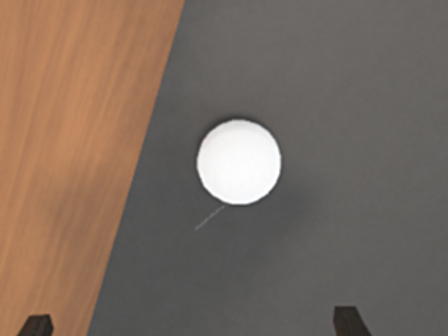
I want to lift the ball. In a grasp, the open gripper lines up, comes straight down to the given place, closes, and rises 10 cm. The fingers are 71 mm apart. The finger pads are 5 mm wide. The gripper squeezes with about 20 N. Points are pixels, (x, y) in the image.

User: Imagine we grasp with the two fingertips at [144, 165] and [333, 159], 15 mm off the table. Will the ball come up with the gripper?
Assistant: Yes
